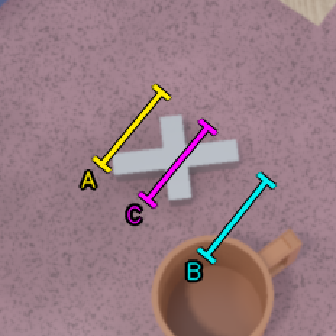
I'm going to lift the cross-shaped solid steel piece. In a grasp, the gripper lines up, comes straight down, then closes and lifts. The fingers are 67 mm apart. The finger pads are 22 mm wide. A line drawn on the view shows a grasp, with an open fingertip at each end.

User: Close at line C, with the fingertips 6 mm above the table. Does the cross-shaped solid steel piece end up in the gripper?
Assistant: Yes
